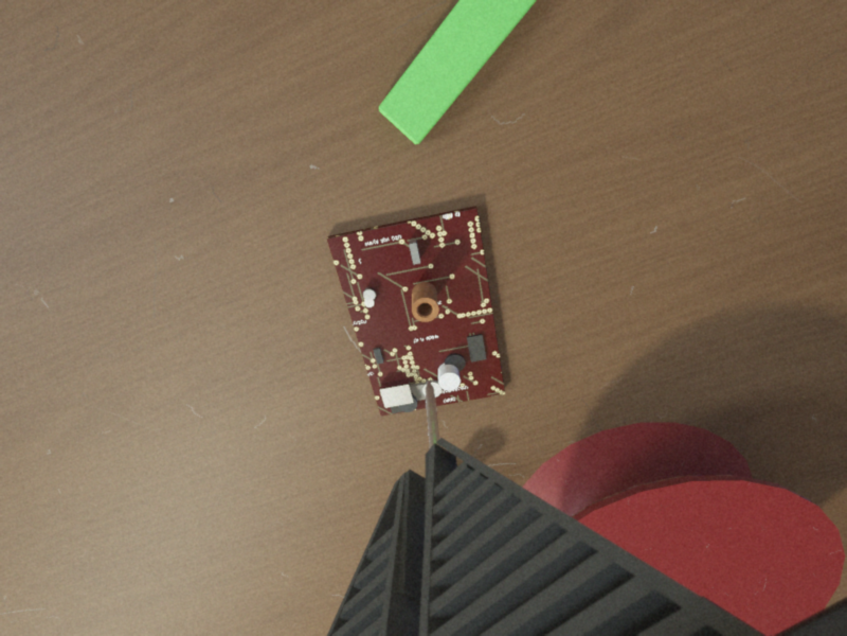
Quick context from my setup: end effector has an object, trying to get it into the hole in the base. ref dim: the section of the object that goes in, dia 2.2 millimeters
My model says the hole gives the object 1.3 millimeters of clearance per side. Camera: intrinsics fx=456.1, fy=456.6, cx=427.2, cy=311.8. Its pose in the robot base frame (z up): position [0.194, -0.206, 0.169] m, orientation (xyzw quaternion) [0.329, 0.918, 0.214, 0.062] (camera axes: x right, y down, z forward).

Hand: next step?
It's lined up and straight, so push it straight in.
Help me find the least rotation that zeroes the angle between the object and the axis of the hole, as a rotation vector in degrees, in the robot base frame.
[2, 0, 0]
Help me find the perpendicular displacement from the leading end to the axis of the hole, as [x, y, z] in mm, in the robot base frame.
[0.0, 0.1, 0.0]
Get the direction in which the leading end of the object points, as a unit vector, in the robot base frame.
[0.01, -0.04, -1.00]
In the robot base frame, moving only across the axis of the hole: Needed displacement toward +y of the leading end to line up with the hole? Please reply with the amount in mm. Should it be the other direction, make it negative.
0.1
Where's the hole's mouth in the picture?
(425, 310)
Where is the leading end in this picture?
(428, 380)
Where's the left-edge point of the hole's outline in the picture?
(417, 310)
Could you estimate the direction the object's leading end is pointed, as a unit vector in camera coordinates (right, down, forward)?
[-0.05, -0.45, 0.89]
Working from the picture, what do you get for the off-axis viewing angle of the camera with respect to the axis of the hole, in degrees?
25.4 deg
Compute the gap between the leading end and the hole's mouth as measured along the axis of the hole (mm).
39.6 mm
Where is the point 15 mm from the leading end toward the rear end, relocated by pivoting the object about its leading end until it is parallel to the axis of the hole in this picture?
(430, 421)
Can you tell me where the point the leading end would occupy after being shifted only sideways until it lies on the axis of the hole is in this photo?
(428, 381)
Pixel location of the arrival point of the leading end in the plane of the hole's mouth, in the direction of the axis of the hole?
(425, 309)
